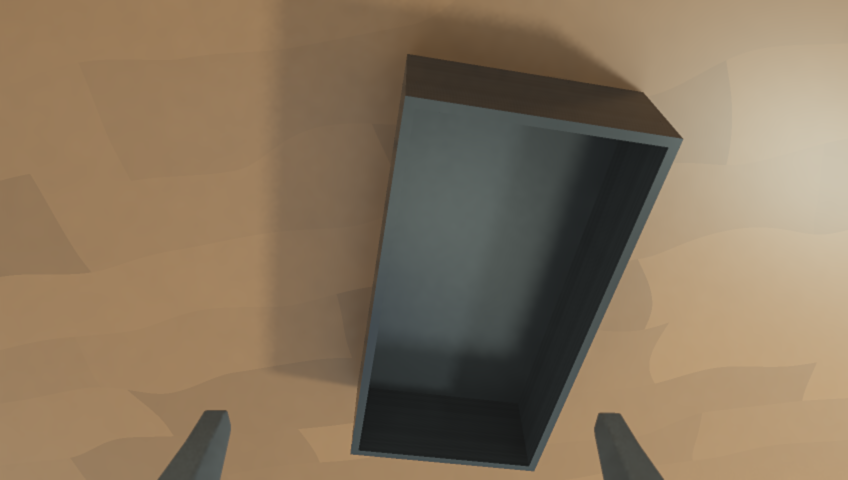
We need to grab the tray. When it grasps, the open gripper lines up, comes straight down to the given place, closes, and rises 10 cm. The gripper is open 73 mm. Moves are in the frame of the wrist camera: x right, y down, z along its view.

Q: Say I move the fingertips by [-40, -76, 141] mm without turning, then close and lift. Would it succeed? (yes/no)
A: yes

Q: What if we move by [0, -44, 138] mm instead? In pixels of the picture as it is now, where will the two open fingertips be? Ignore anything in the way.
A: [334, 218] and [503, 221]

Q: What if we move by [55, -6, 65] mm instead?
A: [478, 335] and [713, 337]

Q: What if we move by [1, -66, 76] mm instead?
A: [307, 145] and [530, 149]
